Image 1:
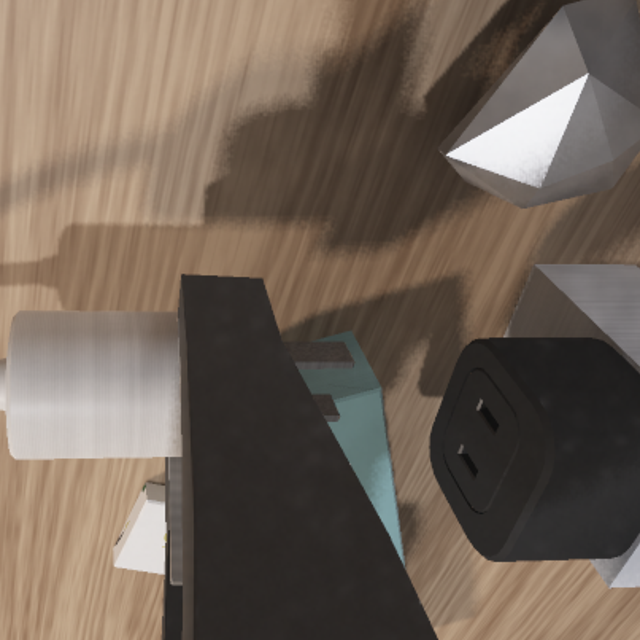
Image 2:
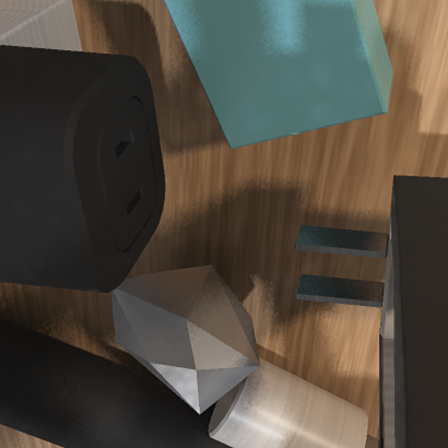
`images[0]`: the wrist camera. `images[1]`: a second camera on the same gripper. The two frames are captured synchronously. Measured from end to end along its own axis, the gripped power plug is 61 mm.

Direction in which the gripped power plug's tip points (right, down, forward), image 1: [1.00, 0.00, 0.09]

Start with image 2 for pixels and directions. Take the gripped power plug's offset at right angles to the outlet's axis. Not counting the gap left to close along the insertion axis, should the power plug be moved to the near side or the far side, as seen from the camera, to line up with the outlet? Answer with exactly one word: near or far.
near

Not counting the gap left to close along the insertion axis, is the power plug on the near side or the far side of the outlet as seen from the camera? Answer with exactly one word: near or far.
far
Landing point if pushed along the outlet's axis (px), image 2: (141, 246)
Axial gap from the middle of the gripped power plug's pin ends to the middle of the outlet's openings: 32 mm
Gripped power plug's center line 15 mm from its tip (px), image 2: (371, 269)
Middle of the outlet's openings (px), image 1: (477, 440)
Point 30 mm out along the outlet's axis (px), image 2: (285, 189)

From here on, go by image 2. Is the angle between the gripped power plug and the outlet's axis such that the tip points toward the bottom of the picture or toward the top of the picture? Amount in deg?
0°
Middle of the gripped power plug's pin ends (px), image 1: (342, 381)
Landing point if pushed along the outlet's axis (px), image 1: (507, 380)
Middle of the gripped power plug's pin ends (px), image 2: (297, 262)
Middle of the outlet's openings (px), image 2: (130, 174)

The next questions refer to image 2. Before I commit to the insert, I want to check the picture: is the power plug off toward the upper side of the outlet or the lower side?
It's off toward the lower side in the picture.

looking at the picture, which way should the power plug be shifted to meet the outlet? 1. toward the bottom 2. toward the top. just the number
2
